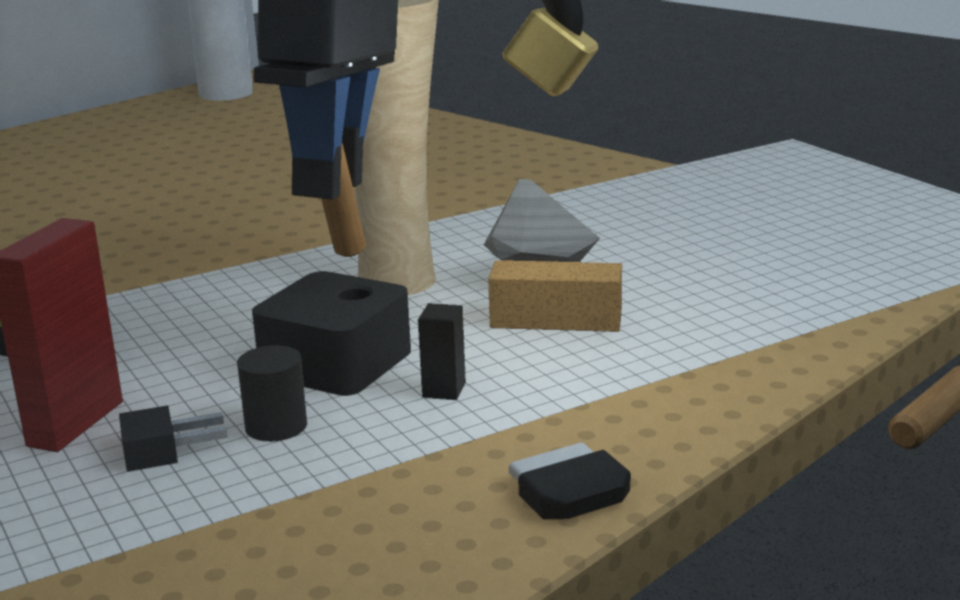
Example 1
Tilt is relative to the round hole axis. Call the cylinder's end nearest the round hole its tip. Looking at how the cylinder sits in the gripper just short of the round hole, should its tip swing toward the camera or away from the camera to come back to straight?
Its tip should swing 9° toward the camera.

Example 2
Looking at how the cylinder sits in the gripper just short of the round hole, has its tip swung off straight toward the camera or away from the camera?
Its tip has swung 9° away from the camera.

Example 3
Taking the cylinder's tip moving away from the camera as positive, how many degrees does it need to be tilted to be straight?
-9°

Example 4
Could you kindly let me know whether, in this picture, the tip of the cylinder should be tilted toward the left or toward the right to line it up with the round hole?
The tip should be tilted toward the left.

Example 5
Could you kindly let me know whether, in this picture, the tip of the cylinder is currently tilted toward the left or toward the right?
The tip is tilted toward the right.
